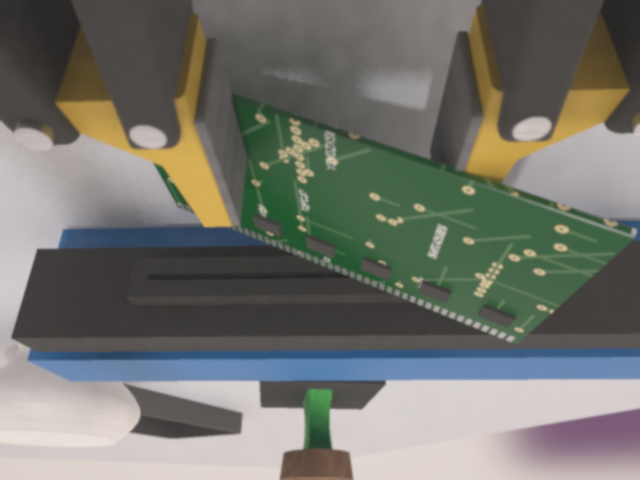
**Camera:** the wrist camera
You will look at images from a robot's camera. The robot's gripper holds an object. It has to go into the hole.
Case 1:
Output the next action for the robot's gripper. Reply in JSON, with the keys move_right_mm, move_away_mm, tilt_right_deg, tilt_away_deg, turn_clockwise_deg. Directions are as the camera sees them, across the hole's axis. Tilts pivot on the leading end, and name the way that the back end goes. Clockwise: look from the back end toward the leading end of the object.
{"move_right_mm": -3.0, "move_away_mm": 0.1, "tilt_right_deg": 0, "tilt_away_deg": 1, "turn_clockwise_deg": -24}

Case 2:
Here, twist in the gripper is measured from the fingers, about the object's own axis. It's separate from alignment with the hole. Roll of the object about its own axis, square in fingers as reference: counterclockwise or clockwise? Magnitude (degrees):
clockwise, 24.5°
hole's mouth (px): (324, 274)
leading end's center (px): (335, 268)
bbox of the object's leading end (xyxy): [185, 205, 508, 340]
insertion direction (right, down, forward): [0.04, 0.47, 0.88]
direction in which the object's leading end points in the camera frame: [0.04, 0.46, 0.89]
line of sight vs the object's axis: 23.5°
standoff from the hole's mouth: 4.3 mm
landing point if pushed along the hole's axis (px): (335, 274)
